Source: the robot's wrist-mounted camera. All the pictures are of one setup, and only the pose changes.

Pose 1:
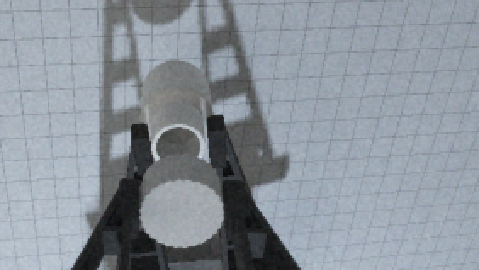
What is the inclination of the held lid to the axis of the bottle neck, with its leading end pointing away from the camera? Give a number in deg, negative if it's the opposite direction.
0
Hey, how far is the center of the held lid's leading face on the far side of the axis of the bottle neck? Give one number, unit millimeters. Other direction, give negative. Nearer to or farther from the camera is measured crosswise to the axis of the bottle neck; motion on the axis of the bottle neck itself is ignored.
0.0
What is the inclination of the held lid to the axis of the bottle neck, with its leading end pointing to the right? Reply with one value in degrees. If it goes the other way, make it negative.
0
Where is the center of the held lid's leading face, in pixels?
[180, 187]
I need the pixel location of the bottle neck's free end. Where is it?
[178, 147]
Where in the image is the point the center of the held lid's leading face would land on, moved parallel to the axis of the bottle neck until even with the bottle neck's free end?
[178, 147]

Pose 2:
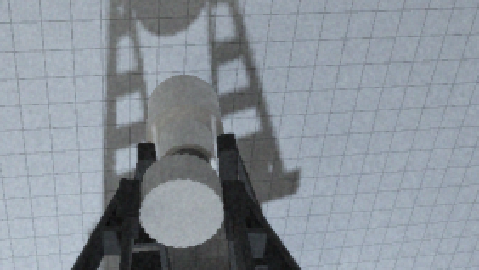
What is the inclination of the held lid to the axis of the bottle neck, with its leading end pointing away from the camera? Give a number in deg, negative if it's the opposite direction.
0
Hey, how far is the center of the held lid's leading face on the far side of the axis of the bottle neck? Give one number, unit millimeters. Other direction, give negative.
0.7
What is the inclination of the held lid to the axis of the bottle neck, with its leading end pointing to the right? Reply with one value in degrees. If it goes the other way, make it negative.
0
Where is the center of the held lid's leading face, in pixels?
[180, 187]
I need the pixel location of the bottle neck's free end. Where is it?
[187, 169]
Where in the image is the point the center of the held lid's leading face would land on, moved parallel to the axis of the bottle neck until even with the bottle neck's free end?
[179, 171]
